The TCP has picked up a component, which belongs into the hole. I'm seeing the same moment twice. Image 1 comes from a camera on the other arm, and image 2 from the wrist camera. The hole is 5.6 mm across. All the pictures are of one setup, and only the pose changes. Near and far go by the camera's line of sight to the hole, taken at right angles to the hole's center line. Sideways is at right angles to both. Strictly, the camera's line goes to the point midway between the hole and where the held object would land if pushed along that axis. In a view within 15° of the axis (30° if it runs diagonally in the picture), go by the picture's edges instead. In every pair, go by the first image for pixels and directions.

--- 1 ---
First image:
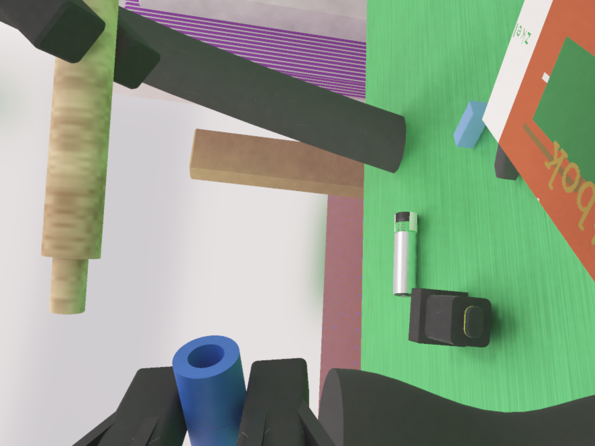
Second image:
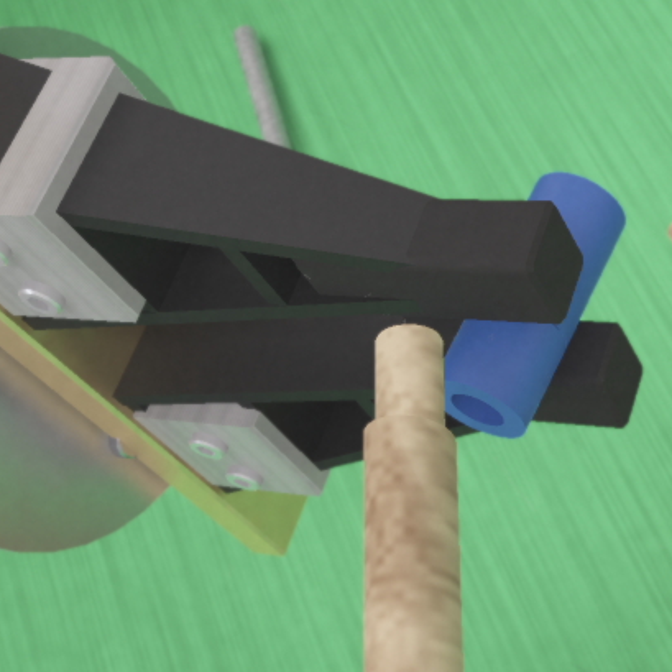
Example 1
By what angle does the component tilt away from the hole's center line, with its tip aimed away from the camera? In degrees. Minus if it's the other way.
-21

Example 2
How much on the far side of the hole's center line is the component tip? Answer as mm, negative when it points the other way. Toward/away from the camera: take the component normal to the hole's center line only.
14.6

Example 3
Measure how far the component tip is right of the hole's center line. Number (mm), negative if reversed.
-17.9
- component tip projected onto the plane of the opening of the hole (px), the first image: [76, 340]
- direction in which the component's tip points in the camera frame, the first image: [-0.07, 1.00, -0.01]

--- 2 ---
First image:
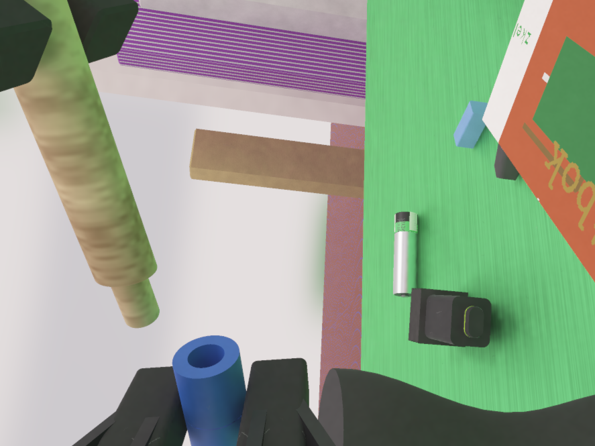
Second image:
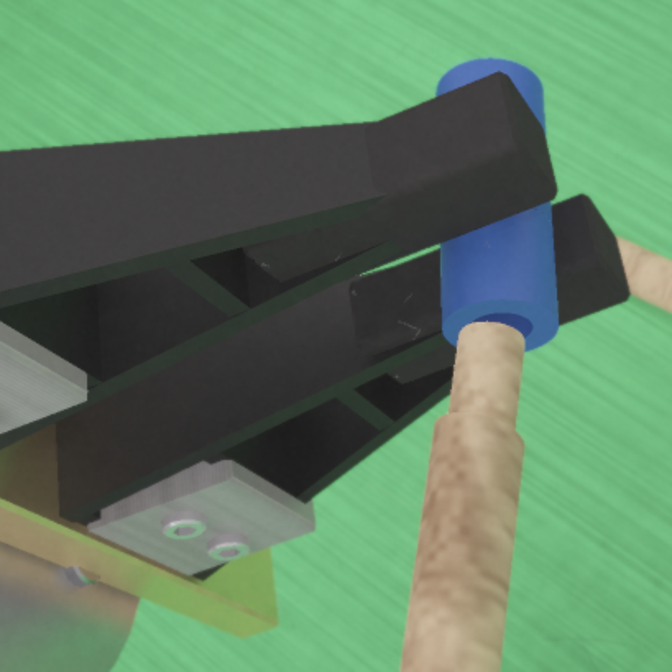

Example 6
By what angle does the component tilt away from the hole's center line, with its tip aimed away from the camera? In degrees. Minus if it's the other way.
7

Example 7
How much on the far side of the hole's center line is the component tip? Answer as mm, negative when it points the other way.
5.7

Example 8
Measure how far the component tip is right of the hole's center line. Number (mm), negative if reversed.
-7.7
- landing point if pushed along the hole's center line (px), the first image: [150, 348]
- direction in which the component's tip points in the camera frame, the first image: [0.11, 0.83, 0.54]

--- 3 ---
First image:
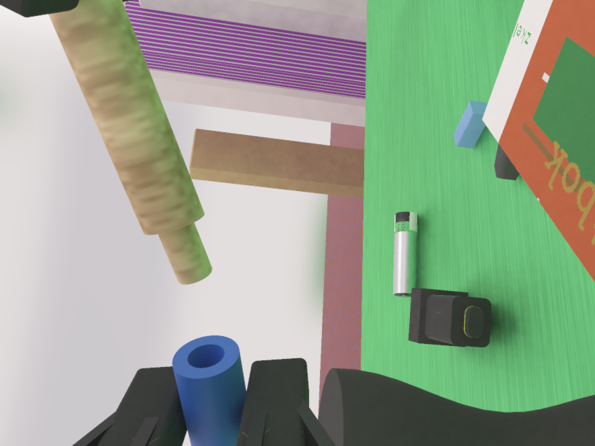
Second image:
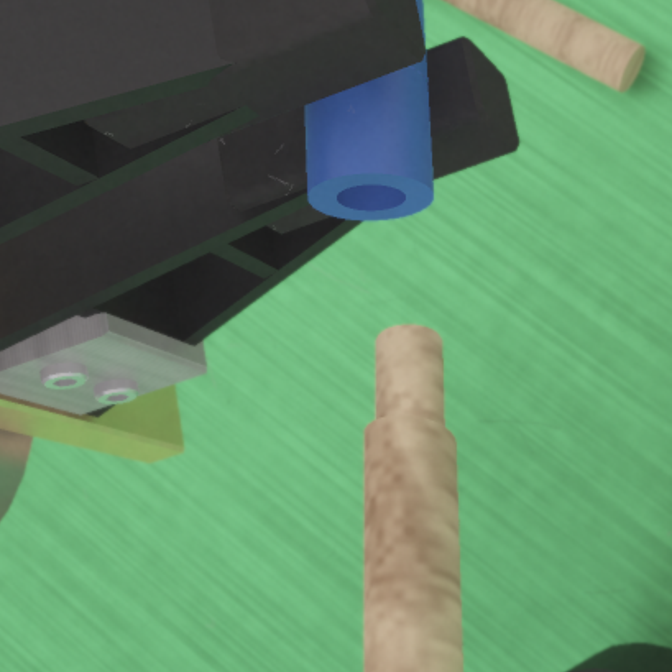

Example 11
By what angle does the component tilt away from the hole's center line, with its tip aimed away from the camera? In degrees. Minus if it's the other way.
-7

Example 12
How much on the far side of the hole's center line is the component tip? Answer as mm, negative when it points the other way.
2.6

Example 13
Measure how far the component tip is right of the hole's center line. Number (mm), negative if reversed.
0.8
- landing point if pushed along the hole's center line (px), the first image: [209, 344]
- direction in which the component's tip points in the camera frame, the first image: [0.28, 0.90, 0.35]

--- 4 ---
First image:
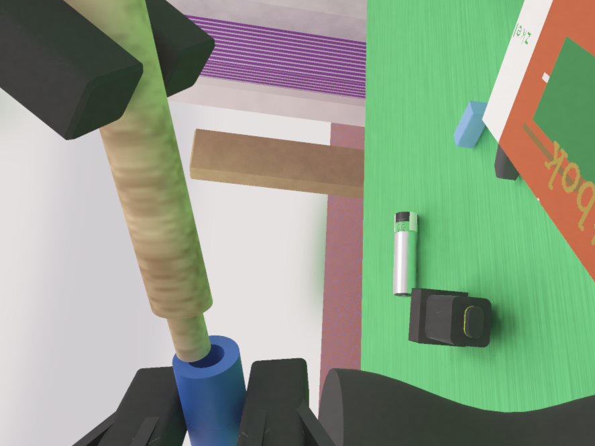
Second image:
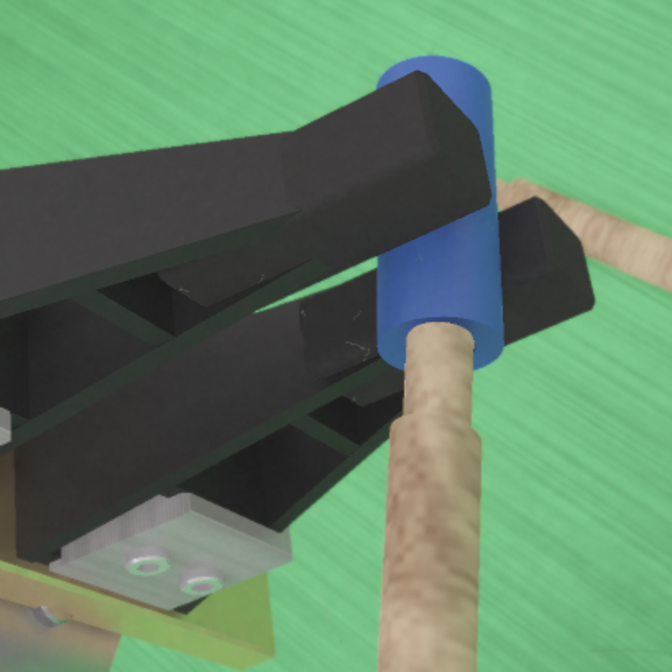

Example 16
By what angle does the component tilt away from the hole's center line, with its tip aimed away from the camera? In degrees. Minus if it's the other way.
3

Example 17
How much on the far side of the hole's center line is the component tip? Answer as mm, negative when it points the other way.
1.6

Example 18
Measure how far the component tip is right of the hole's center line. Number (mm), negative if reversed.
-1.6
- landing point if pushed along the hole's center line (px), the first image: [194, 352]
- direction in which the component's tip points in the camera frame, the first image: [0.10, 0.88, 0.46]

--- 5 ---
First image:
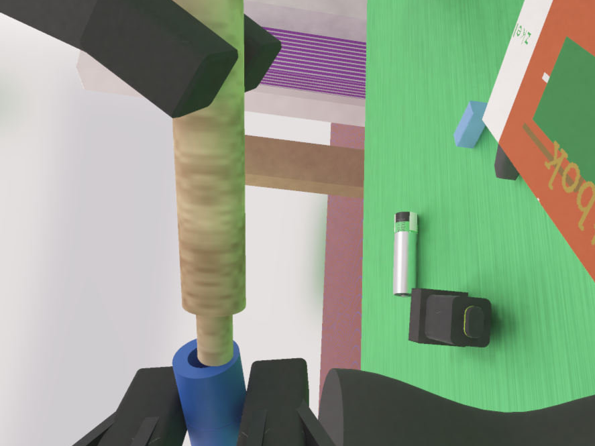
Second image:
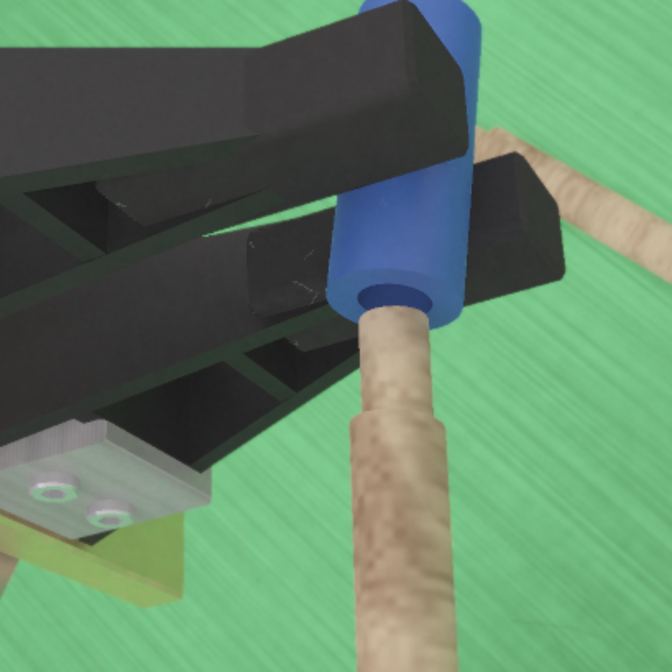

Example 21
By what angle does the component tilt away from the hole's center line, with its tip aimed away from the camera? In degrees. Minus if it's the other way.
-2

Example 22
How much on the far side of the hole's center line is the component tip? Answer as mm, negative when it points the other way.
-1.3

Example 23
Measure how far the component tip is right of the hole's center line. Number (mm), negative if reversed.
1.4
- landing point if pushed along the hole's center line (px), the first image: [216, 358]
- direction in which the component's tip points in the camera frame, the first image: [-0.04, 0.94, 0.35]
